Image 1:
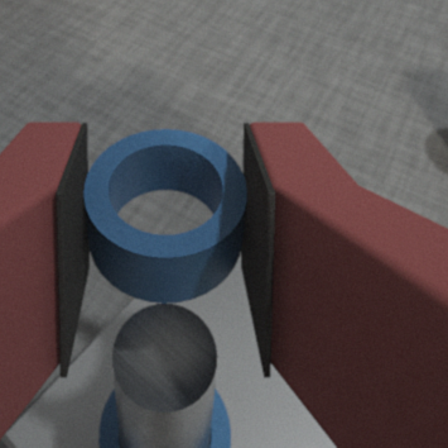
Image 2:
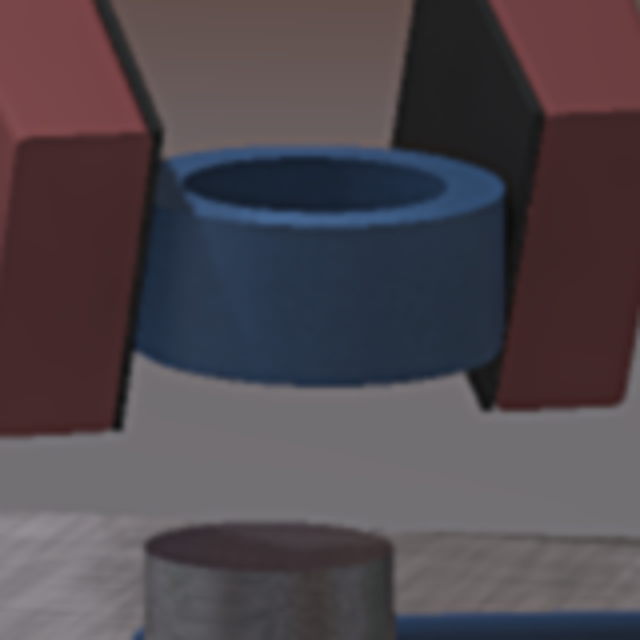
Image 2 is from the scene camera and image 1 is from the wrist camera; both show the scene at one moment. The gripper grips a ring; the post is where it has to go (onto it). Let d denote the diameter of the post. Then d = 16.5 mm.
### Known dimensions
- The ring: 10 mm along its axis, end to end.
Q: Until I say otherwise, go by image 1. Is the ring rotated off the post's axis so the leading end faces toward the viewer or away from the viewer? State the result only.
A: toward
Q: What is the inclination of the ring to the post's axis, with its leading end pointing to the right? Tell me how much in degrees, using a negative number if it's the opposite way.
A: 0
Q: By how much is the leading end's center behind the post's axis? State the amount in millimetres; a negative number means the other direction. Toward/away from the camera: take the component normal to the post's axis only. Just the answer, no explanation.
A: 11.1
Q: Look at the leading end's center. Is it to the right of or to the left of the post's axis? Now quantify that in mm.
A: 0.1 mm right
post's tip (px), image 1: (164, 354)
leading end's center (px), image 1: (165, 232)
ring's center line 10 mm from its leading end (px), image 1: (165, 188)
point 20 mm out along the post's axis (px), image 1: (164, 283)
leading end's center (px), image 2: (313, 343)
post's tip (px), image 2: (268, 546)
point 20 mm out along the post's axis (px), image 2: (265, 246)
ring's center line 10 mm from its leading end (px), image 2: (314, 191)
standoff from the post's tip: 15.5 mm
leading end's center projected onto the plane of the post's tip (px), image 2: (315, 580)
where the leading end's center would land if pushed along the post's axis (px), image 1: (165, 287)
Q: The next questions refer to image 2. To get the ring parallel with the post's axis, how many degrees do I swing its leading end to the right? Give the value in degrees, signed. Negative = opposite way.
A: 1
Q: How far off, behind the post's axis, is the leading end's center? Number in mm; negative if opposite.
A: -10.6
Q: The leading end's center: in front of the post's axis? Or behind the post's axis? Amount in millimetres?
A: 10.6 mm in front
